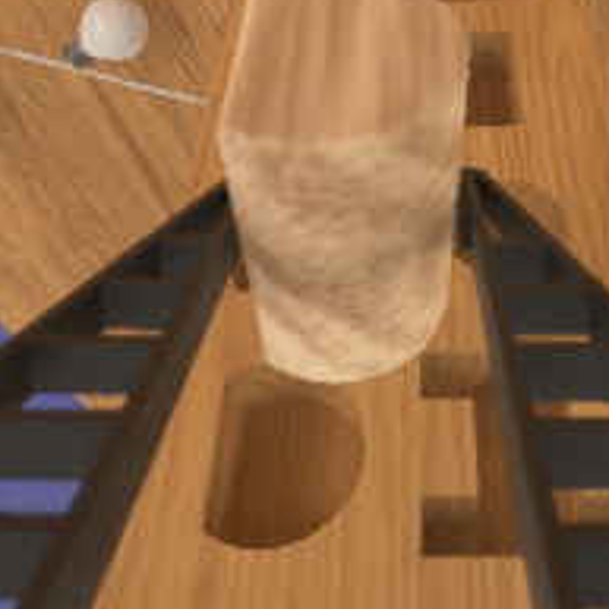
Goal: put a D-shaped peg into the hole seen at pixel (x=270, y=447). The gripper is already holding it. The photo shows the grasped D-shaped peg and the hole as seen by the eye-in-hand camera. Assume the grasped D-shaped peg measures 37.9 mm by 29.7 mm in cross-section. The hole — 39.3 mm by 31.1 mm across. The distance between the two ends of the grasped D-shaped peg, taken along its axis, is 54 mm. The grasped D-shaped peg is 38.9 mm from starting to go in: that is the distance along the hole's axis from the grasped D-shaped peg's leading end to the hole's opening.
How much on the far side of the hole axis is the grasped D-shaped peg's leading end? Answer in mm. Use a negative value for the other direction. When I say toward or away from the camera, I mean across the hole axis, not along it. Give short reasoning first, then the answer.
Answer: Leading end at (340, 287), hole at (270, 447)
Gap along the axis ≈ 38.9 mm
Pushed straight in, it lands at (361, 390)
Its miss has a component of 22.2 px to the far side
Scale that way ≈ 4.47 px/mm
Offset = 22.2 / 4.47 = 5.0 mm
Final answer: +5.0

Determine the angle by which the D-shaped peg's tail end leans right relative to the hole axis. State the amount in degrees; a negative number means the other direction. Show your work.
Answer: Leading end at (340, 287)
50 mm back along its center line: (322, 68)
If it were straight, that would be at (294, 71)
The difference has a component of 26.9 px right
At about 7.67 px/mm, that's 26.9 / 7.67 = 3.5 mm
Its tail end leans asin(3.5 / 50) = 4° that way, so its leading end points left
Final answer: +4

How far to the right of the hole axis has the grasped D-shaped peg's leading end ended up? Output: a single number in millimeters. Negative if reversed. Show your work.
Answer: Leading end at (340, 287), hole at (270, 447)
Gap along the axis ≈ 38.9 mm
Pushed straight in, it lands at (361, 390)
Its miss has a component of 104.6 px right
Scale that way ≈ 4.9 px/mm
Offset = 104.6 / 4.9 = 21.3 mm
Final answer: +21.3
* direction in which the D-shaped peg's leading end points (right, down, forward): [0.01, 0.68, 0.74]
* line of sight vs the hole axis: 26°
